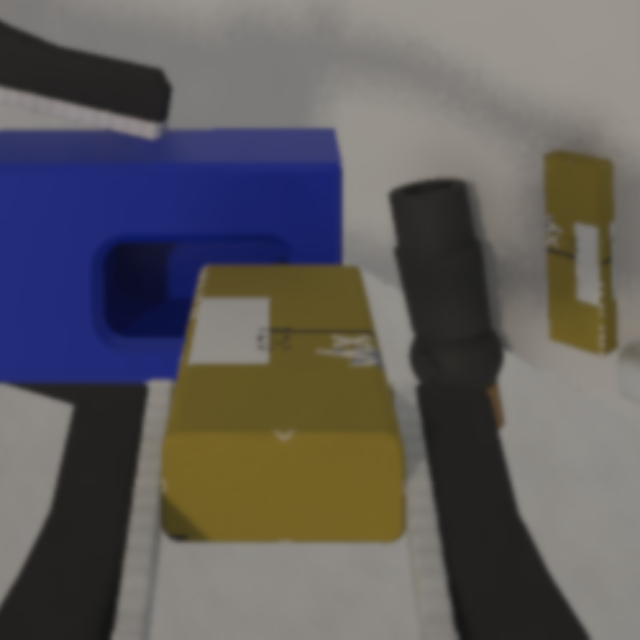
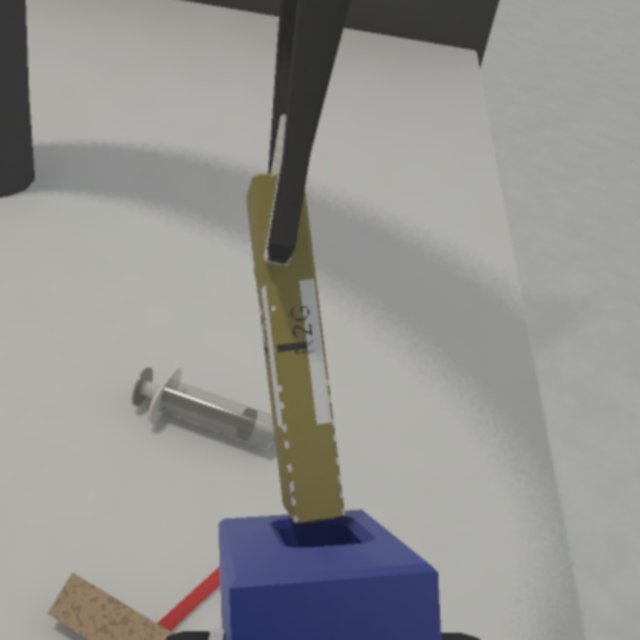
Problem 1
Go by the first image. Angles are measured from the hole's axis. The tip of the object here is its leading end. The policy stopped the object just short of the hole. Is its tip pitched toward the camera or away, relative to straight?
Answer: Its tip is pitched away from the camera.
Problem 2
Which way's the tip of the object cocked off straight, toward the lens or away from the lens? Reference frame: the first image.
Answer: Away
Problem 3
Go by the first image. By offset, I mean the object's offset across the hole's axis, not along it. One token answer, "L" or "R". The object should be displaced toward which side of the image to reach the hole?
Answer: L
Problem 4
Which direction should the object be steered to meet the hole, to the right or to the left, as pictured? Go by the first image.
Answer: It should be steered to the left.
